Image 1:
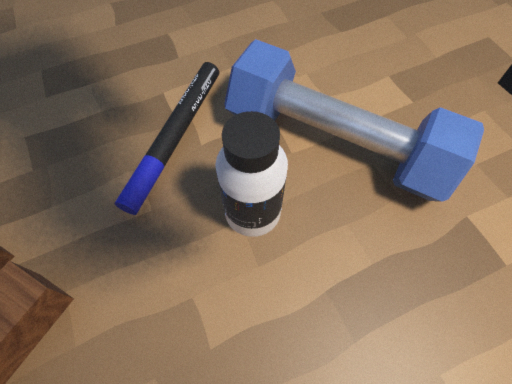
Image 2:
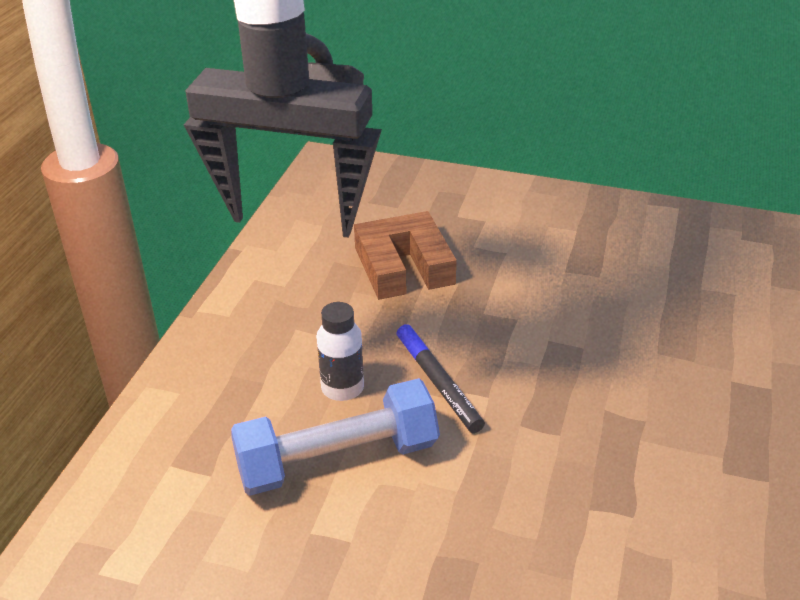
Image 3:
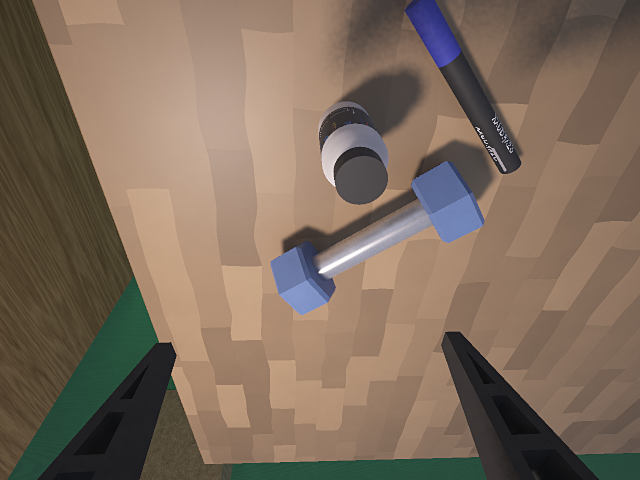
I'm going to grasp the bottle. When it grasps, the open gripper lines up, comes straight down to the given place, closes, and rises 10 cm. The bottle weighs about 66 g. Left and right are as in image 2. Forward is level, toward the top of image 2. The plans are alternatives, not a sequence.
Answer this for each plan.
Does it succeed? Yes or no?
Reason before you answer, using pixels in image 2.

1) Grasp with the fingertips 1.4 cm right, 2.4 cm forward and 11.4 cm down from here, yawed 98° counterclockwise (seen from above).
Open fingertips: (313, 349) and (328, 287)
Their height above the table: 6.6 cm
Way in: clear.
The fingers overlap it by 0.4 cm from their tips.
They only catch its edge, so the first finger pushes it aside.
Answer: No

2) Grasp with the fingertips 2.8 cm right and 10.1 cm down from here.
Open fingertips: (287, 315) and (382, 330)
Their height above the table: 7.9 cm
Way in: clear.
The fingers overlap it by 0.9 cm from their tips.
Width at the pads: 2.7 cm
Once gripped, the pads press on it about 5° from head-on.
Weight: about 66 g
Center of mass: (340, 353), 0.4 cm horizontally from the middle of where it's gripped
The pads can hold that.
Answer: Yes

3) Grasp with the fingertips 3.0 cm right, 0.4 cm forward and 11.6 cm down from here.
Open fingertips: (291, 326) and (385, 341)
Their height above the table: 6.4 cm
Way in: clear.
The fingers overlap it by 2.4 cm from their tips.
Width at the pads: 3.6 cm
Once gripped, the pads press on it about 25° from head-on.
Weight: about 66 g
Center of mass: (340, 353), 0.1 cm horizontally from the middle of where it's gripped
The pads can hold that.
Answer: Yes

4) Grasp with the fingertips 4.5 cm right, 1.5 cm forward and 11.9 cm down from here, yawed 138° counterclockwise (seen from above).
Open fingertips: (331, 302) and (382, 354)
Their height above the table: 6.1 cm
Way in: clear.
The fingers overlap it by 1.1 cm from their tips.
They meet a corner or a slope.
That's too steep for friction to hold.
Answer: No

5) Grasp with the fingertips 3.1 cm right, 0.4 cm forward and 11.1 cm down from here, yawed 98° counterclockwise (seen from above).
Open fingertips: (330, 362) and (345, 297)
Their height above the table: 6.9 cm
Way in: clear.
The fingers overlap it by 1.9 cm from their tips.
Width at the pads: 3.1 cm
Once gripped, the pads press on it about 25° from head-on.
Weight: about 66 g
Center of mass: (340, 353), 0.0 cm horizontally from the middle of where it's gripped
The pads can hold that.
Answer: Yes
